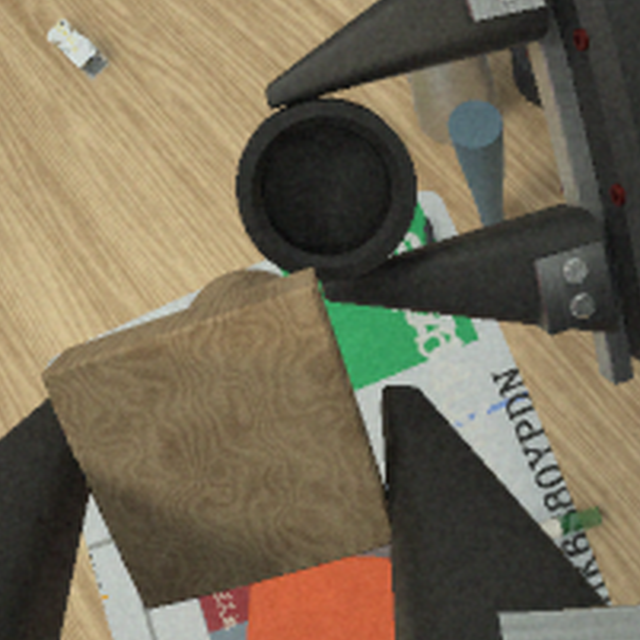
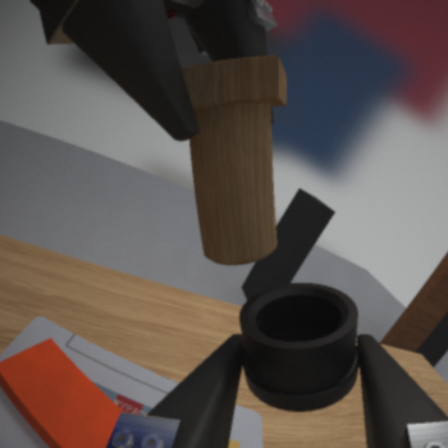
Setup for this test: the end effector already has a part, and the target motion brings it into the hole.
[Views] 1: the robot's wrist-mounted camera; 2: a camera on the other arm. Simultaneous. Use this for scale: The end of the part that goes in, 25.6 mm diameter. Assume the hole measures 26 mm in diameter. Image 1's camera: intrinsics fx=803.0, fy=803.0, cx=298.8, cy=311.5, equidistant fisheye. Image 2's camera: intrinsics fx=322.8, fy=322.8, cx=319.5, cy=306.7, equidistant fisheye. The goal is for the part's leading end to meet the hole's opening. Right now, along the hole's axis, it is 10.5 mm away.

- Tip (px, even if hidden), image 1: (252, 333)
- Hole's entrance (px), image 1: (327, 192)
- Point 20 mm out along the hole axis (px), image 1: (331, 200)
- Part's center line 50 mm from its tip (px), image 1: (229, 430)
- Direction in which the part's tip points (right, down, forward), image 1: [0.00, -0.22, 0.97]
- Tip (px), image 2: (240, 252)
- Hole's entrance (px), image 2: (298, 310)
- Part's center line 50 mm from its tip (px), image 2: (228, 104)
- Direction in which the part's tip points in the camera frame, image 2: [0.00, 0.84, 0.54]
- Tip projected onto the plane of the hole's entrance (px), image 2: (244, 279)
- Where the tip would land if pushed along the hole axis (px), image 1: (255, 320)

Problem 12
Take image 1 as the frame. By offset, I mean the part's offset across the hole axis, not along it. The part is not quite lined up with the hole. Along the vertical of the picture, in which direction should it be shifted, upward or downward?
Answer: Upward

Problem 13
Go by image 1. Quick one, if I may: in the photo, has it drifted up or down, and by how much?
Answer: Down, 25.8 mm

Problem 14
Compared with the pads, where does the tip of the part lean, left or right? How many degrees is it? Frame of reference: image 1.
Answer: 0.0°

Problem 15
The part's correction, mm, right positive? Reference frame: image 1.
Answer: 14.3 mm

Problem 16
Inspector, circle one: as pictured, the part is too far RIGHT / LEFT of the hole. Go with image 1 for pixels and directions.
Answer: Left

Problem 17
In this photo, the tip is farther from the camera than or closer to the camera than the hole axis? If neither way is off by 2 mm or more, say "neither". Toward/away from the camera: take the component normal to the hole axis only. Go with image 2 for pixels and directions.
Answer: Farther
